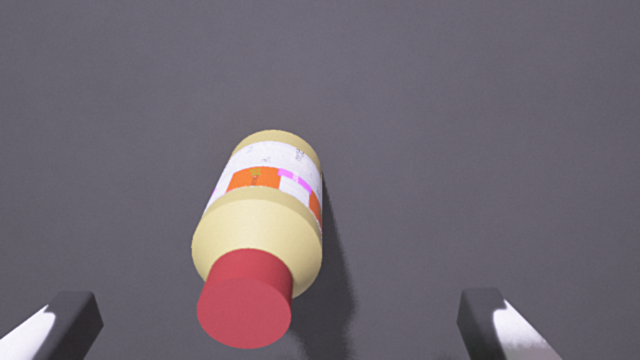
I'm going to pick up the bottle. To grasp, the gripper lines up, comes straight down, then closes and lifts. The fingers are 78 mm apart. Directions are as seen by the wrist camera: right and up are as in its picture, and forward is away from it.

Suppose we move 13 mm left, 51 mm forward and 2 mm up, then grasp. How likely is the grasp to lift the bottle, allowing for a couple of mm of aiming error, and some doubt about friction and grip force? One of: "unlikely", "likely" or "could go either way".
likely

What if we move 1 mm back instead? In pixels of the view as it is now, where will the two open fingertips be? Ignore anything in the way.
(98, 309) and (459, 306)

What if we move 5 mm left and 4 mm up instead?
(75, 290) and (433, 287)

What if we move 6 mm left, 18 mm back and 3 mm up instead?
(17, 320) and (459, 317)
